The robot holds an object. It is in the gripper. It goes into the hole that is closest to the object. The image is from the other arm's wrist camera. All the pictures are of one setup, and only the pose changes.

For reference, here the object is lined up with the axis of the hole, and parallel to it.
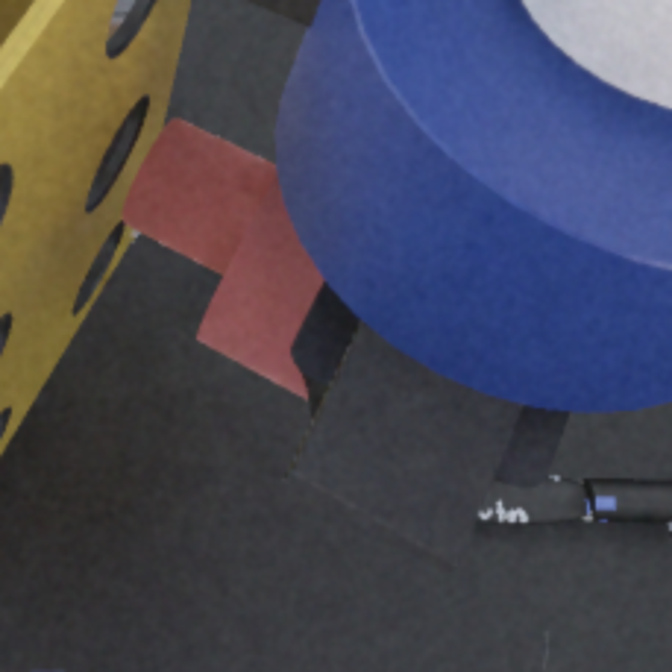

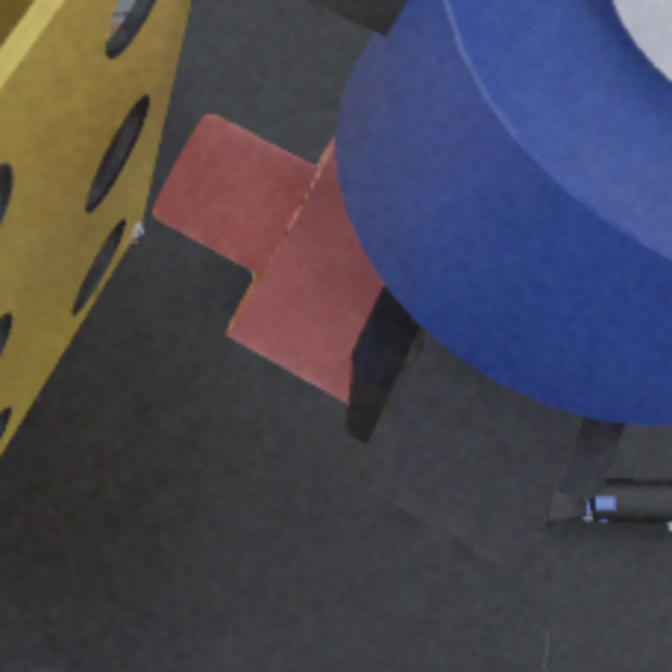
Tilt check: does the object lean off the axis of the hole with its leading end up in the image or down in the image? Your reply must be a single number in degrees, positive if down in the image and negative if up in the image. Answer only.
-1

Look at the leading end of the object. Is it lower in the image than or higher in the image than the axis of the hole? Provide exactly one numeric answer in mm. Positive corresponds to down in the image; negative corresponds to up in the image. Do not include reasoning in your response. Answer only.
-4
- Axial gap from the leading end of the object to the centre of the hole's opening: 13 mm
